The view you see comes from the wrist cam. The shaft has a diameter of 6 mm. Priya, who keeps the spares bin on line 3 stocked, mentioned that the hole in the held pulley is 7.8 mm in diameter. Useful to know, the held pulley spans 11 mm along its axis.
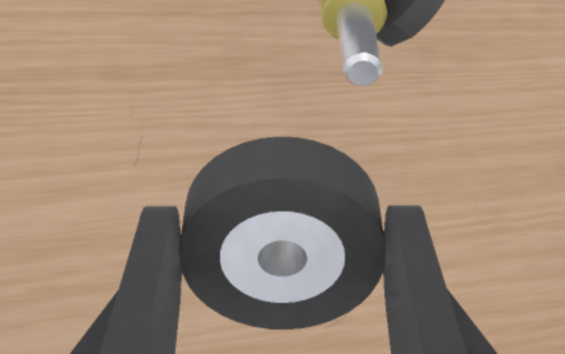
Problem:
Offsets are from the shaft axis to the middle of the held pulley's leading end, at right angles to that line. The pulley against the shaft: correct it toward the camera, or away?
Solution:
toward the camera
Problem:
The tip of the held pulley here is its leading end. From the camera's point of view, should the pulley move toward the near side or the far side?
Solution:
Toward the near side.
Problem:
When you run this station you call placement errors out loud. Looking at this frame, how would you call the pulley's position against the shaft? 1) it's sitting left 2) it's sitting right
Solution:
1
